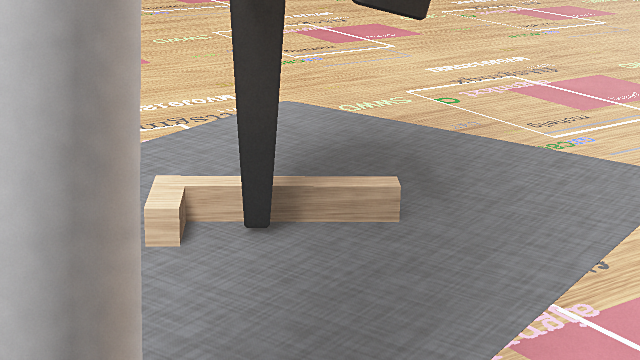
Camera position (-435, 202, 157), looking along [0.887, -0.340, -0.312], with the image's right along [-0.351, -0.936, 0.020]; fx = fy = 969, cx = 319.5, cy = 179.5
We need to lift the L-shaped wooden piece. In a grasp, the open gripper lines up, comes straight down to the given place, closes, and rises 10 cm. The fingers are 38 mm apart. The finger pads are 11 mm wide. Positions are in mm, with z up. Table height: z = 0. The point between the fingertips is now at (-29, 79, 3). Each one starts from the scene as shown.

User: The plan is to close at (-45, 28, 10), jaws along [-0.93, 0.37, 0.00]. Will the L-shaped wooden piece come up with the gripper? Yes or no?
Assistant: Yes

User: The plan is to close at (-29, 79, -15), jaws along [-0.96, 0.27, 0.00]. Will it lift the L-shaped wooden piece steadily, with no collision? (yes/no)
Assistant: no
